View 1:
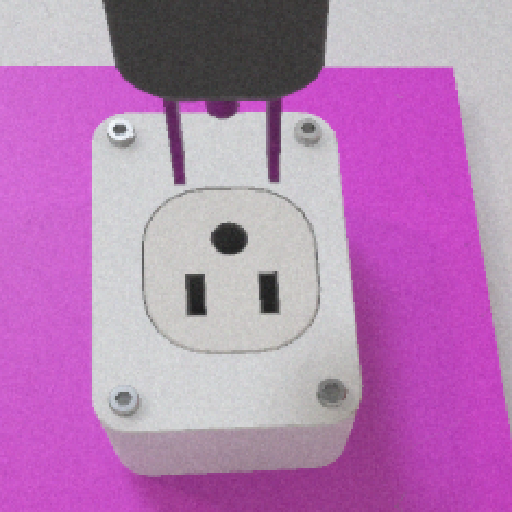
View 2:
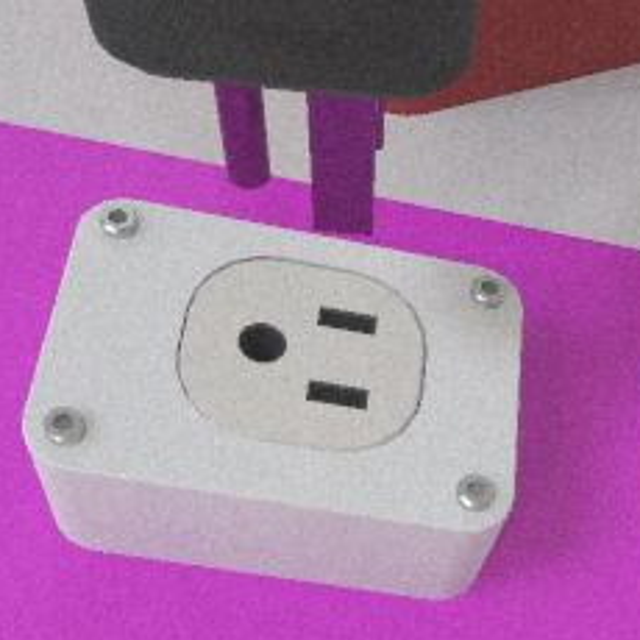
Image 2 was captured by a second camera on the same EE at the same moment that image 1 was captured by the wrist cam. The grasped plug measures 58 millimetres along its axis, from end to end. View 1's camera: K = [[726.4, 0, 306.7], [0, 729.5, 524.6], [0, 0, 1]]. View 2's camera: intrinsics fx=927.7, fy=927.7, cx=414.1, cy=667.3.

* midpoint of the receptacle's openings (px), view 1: (231, 267)
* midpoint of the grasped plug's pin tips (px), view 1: (224, 140)
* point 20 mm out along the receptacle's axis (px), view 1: (227, 187)
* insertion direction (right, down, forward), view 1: [-0.07, 0.26, 0.96]
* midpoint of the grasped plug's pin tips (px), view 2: (303, 182)
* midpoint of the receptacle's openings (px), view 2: (305, 350)
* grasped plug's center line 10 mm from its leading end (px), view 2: (297, 97)
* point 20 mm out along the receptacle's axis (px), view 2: (315, 236)
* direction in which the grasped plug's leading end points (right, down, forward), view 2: [-0.06, 0.36, 0.93]
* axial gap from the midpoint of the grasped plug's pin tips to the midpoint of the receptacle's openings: 0.0271 m
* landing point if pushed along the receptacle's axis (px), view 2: (292, 348)
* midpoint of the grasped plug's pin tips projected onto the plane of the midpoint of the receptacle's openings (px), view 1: (230, 258)

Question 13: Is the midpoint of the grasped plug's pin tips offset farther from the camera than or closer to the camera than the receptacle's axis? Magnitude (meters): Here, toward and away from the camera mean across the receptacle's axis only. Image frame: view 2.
farther, 0.0001 m

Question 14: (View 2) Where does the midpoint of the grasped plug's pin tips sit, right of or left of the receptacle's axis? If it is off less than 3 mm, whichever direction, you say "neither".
neither

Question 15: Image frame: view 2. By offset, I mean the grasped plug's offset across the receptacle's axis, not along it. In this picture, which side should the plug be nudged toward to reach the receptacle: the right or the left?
It should be nudged toward the right.

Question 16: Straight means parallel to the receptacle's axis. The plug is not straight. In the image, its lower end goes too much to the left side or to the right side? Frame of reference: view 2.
right

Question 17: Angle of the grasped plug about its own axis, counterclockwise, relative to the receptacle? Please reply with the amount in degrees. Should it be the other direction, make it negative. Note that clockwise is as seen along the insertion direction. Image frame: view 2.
0.5
